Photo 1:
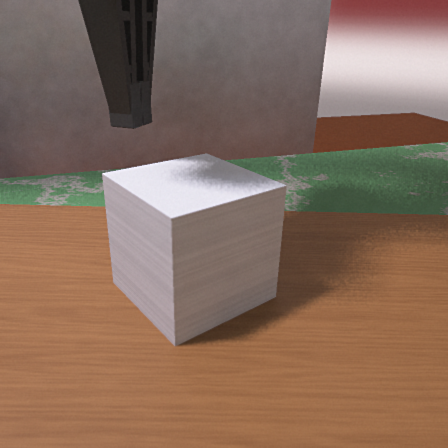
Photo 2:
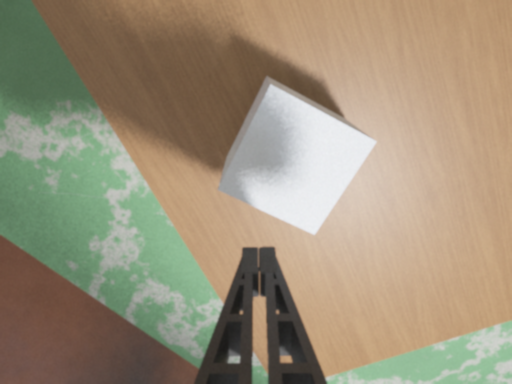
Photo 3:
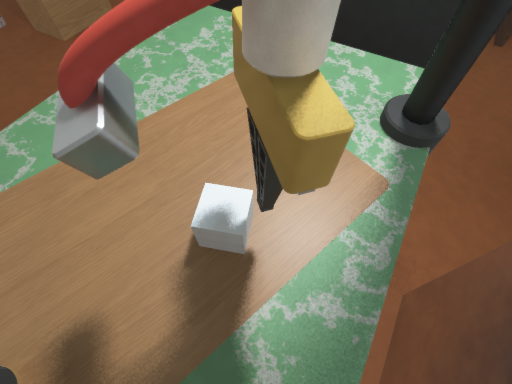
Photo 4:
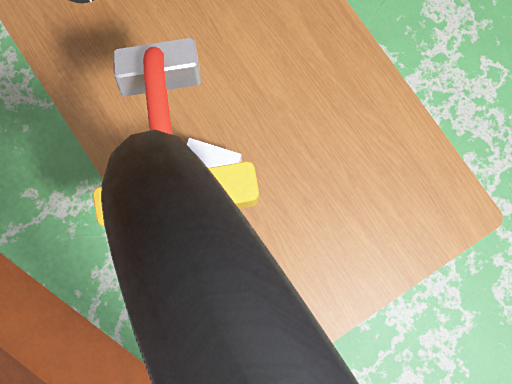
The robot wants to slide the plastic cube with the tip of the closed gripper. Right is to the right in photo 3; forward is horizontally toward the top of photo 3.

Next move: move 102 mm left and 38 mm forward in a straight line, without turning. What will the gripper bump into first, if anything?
Nothing
